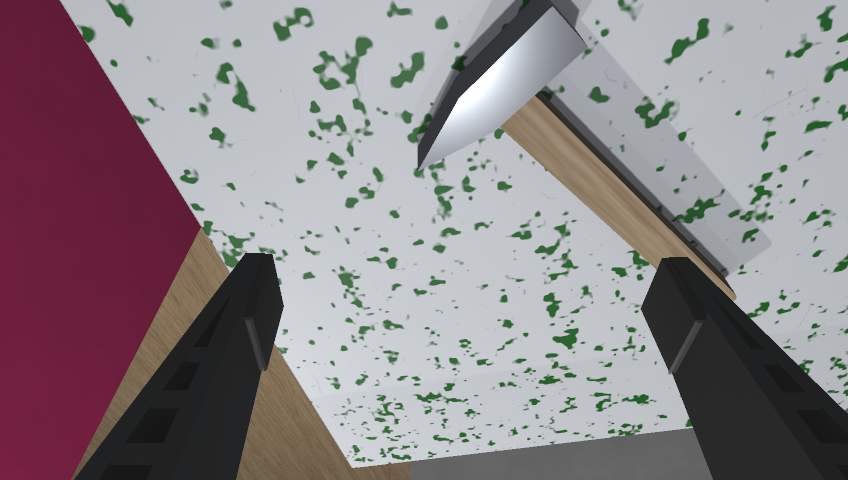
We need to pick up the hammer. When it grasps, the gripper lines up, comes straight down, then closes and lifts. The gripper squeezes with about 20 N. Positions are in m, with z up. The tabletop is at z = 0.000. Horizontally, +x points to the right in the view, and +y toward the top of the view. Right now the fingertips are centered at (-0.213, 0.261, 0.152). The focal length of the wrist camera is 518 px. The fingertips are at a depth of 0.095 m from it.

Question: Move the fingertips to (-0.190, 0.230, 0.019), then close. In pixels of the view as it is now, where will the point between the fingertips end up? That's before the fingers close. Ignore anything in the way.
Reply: (492, 112)

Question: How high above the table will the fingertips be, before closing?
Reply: 0.019 m

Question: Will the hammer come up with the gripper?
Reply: Yes.
